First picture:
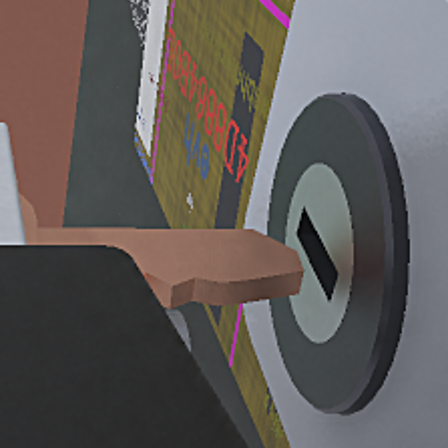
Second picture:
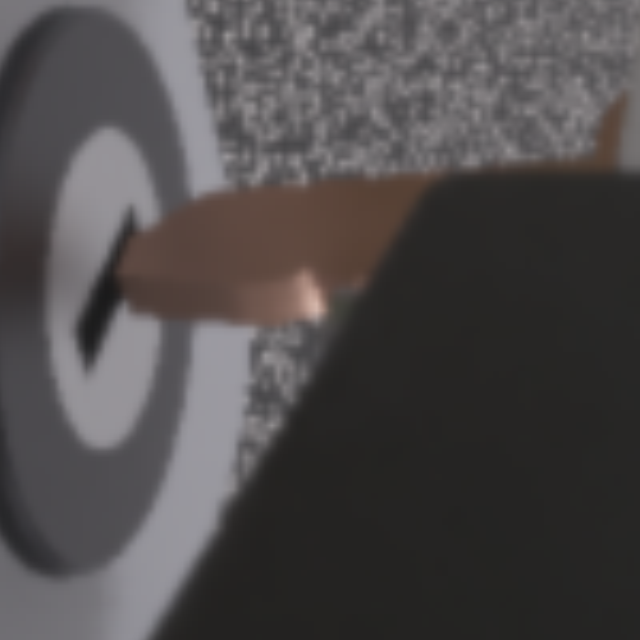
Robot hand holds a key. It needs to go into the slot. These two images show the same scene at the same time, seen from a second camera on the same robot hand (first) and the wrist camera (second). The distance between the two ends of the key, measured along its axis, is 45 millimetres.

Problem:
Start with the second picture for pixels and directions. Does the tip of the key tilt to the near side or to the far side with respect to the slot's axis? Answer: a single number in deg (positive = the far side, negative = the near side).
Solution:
-1

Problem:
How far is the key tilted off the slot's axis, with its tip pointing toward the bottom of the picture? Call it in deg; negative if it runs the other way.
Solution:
5

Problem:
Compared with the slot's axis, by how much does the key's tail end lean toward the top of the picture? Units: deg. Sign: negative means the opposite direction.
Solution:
5

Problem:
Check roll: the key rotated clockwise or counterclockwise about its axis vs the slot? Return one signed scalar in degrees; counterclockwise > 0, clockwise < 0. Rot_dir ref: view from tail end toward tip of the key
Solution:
0

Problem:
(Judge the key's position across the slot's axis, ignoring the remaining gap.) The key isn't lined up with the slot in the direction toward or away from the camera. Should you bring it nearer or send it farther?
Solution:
Farther

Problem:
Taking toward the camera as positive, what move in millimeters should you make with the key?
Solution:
-2 mm
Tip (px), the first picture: (298, 272)
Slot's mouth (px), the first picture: (316, 253)
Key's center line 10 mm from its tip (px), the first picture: (175, 271)
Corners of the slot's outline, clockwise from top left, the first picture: (304, 205), (339, 273), (330, 303), (296, 234)
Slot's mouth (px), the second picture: (109, 287)
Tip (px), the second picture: (130, 276)
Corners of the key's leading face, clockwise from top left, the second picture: (129, 237), (143, 278), (131, 316), (116, 274)
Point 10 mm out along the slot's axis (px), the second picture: (323, 285)
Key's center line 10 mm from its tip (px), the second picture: (348, 256)
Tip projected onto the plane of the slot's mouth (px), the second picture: (97, 277)
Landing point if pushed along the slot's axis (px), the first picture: (316, 272)

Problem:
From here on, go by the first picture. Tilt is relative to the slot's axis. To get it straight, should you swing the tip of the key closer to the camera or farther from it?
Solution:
farther

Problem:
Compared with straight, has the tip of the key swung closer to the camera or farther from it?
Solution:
closer
